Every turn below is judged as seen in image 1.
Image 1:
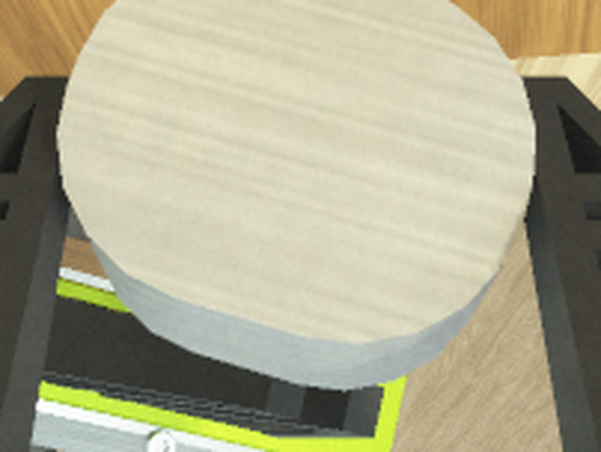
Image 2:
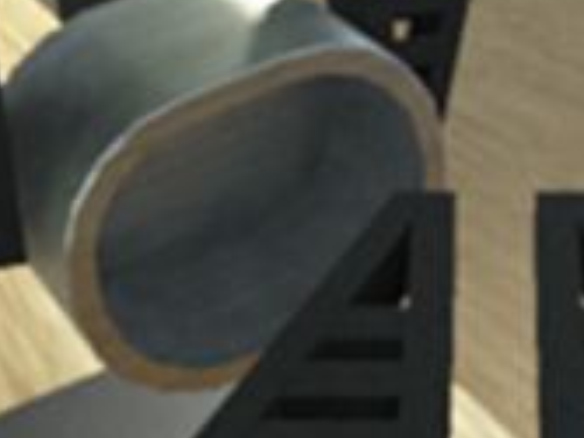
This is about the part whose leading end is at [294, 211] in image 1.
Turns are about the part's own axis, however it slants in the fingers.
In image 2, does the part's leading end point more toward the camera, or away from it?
toward

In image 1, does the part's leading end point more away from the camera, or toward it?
away

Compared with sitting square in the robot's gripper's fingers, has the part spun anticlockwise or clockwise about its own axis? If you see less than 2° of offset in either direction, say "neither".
clockwise
